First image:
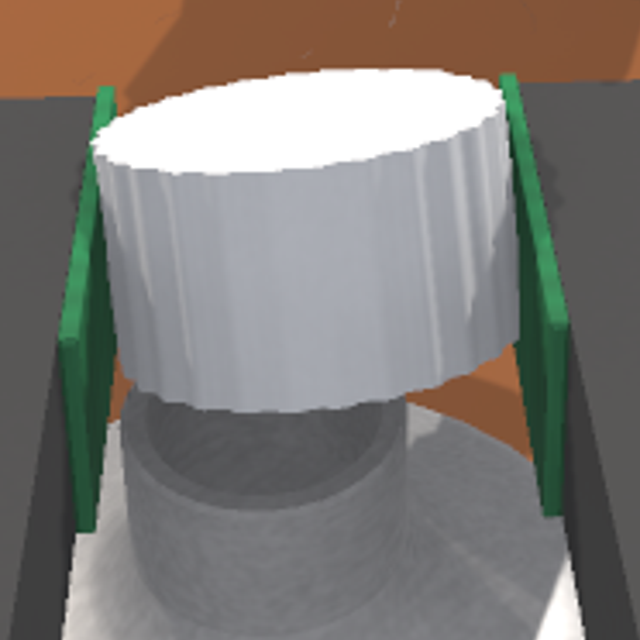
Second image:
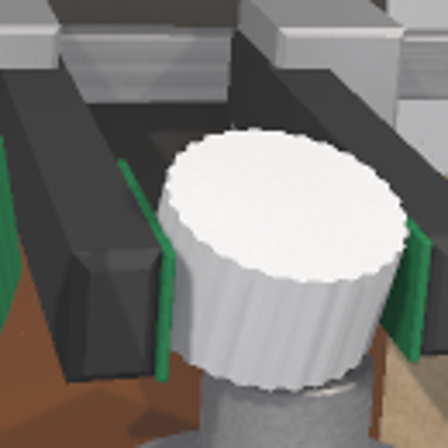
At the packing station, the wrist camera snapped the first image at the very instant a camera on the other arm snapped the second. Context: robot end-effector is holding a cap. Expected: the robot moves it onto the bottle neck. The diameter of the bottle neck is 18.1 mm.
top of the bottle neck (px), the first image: (263, 410)
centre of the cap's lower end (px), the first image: (322, 334)
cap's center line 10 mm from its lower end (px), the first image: (305, 177)
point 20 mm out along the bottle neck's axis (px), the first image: (251, 147)
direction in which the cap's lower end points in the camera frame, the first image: [0.10, 0.98, 0.16]
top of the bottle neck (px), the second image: (289, 357)
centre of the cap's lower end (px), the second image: (258, 305)
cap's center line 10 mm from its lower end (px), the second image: (280, 231)
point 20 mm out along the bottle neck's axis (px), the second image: (302, 176)
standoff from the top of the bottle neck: 0.0060 m
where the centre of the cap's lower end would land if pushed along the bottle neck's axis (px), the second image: (254, 359)
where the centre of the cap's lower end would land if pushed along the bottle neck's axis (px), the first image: (324, 408)

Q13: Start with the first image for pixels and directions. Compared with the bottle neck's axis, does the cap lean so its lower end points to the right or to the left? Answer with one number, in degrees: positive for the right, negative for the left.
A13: +4

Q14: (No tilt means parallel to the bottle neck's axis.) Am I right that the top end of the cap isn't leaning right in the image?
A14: Yes

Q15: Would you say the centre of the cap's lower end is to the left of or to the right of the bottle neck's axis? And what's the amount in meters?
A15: right, 0.0038 m

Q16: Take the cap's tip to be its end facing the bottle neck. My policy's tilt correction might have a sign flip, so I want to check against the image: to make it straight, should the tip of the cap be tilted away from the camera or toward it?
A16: The tip should be tilted away from the camera.

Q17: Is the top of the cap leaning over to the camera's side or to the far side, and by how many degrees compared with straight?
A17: To the far side, 21 degrees.

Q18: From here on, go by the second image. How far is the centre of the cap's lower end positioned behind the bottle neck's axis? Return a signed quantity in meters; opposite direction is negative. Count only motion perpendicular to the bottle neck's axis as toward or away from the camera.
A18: -0.0011
